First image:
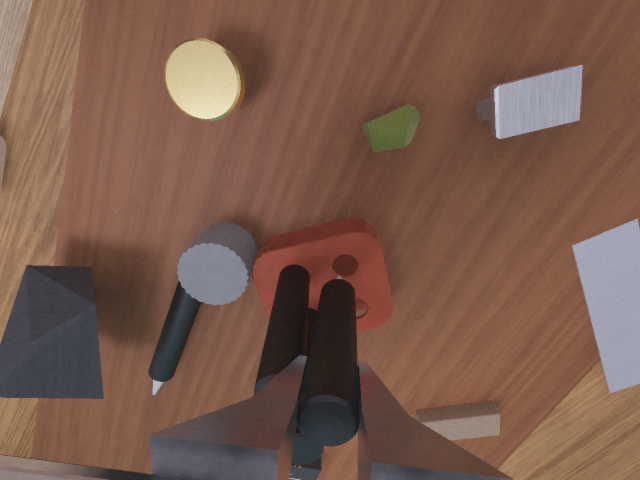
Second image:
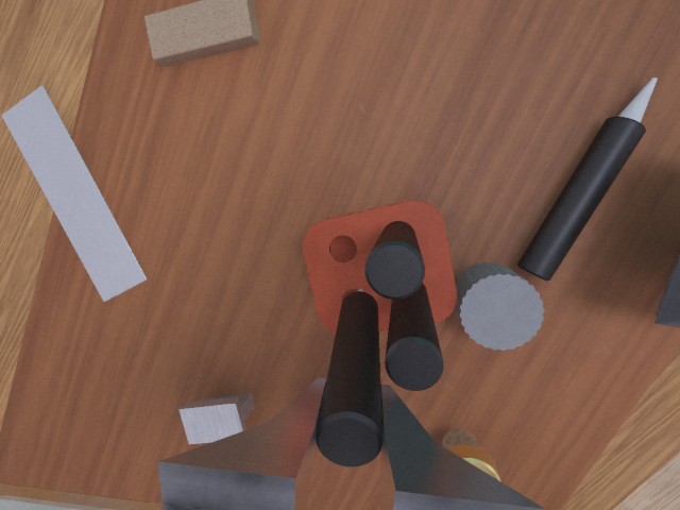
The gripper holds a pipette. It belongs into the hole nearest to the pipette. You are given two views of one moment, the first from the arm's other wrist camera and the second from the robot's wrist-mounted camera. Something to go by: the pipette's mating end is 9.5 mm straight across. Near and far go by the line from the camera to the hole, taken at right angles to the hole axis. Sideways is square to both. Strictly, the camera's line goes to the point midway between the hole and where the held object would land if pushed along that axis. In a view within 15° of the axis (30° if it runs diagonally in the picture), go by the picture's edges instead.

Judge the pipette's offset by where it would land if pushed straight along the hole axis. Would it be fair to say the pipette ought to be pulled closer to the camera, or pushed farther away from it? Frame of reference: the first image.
pulled
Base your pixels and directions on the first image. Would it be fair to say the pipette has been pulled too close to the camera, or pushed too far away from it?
pushed
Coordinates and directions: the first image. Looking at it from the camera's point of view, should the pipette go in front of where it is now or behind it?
front
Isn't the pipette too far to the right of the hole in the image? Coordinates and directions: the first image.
No
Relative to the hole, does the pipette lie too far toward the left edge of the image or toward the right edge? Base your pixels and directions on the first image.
It lies too far toward the left edge.
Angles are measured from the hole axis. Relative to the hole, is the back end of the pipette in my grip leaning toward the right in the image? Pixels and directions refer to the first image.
No
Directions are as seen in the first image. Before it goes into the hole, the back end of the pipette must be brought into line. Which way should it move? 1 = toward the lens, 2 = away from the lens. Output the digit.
2
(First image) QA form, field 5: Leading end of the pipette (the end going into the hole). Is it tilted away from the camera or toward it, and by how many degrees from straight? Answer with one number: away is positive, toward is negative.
7°
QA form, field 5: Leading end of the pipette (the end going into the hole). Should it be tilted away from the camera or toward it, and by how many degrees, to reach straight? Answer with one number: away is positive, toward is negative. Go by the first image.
-7°
